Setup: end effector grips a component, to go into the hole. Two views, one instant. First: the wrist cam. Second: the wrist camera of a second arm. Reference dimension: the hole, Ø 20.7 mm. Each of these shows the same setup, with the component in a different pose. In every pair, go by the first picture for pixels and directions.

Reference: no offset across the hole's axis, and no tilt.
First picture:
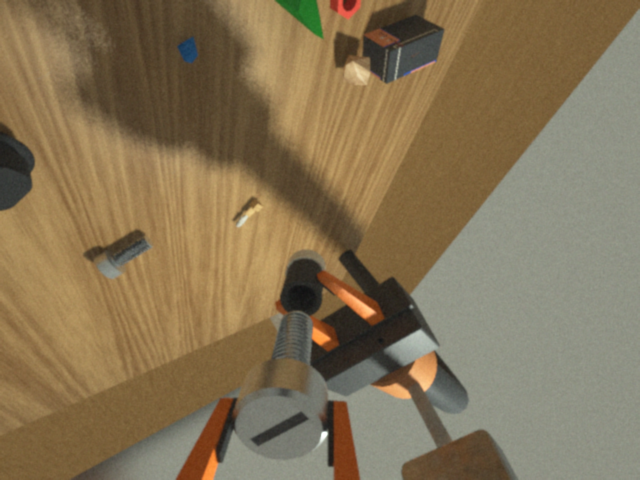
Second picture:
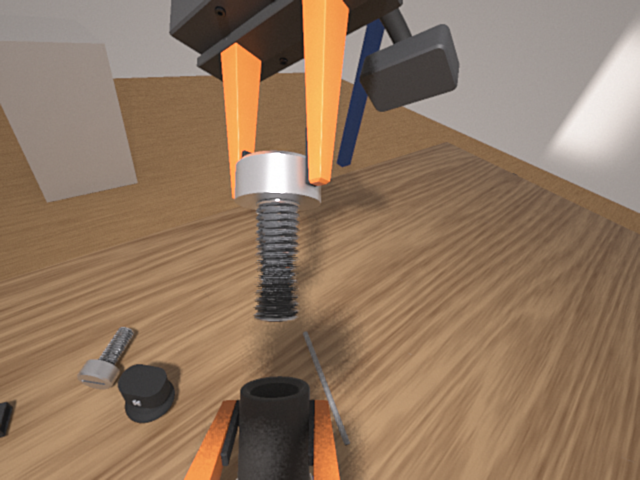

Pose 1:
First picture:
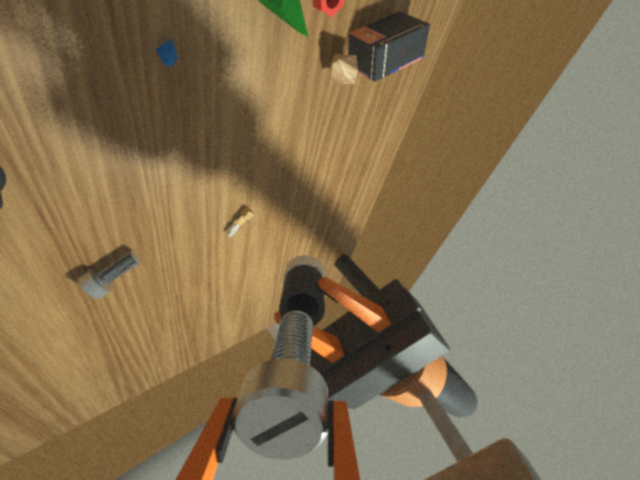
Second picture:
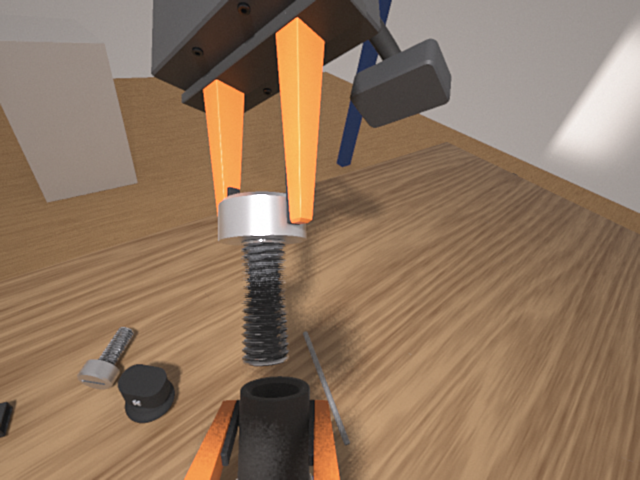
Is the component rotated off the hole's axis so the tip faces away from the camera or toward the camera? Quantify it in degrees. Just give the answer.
Toward, 1 degree

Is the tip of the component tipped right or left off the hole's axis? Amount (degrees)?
Right, 2 degrees
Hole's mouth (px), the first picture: (302, 309)
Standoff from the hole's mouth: 10.8 mm

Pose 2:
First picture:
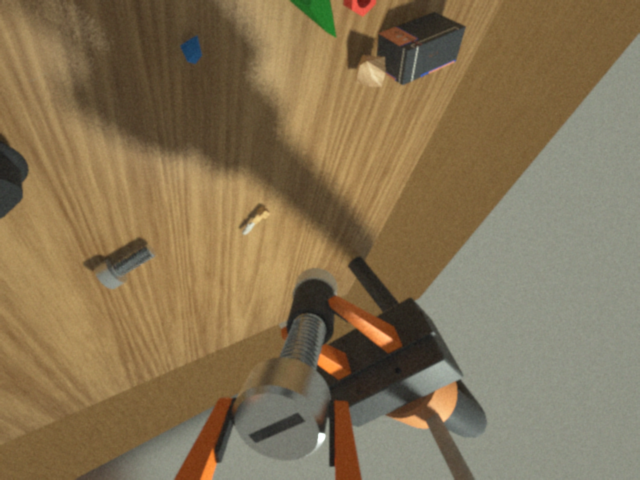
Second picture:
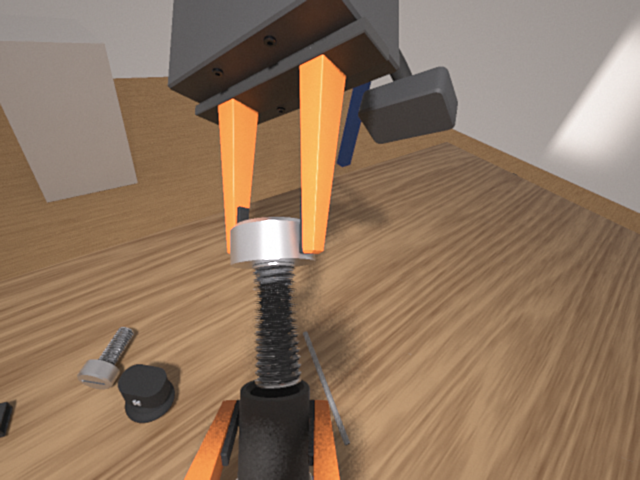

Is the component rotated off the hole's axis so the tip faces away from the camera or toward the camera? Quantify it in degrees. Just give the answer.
0 degrees

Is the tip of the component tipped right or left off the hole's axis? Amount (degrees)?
Right, 6 degrees
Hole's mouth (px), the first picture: (309, 328)
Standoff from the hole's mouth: 1.1 mm
